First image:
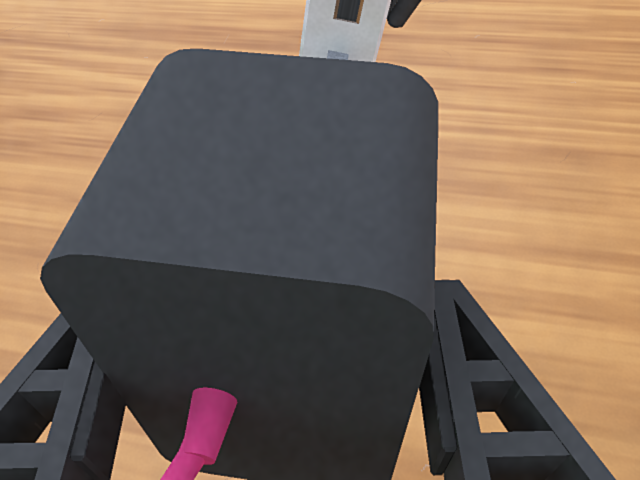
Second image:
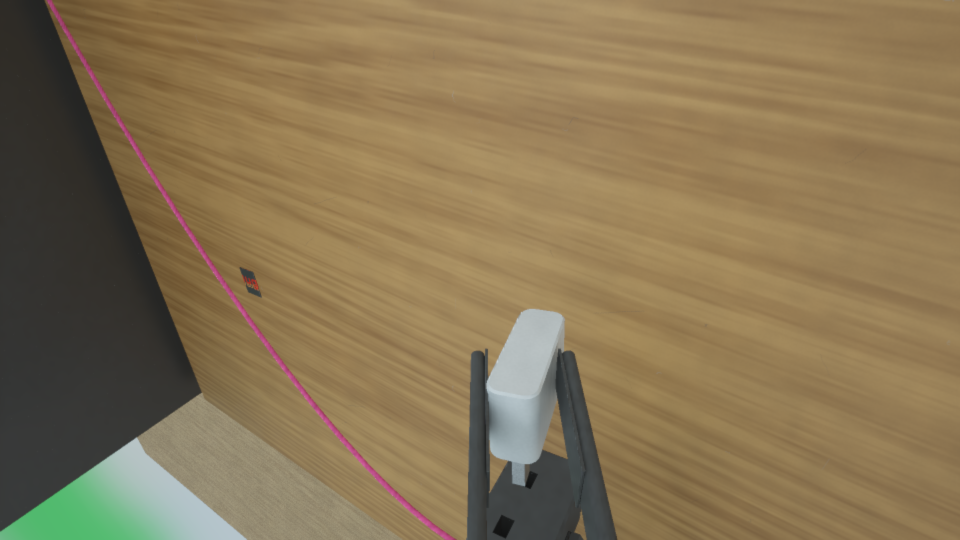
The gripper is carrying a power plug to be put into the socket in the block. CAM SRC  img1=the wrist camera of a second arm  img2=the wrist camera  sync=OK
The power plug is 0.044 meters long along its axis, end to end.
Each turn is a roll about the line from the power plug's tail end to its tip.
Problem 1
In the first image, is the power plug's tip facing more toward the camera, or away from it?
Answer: Toward
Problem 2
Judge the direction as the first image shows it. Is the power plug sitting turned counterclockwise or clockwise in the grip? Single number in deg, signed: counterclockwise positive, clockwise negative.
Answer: 19
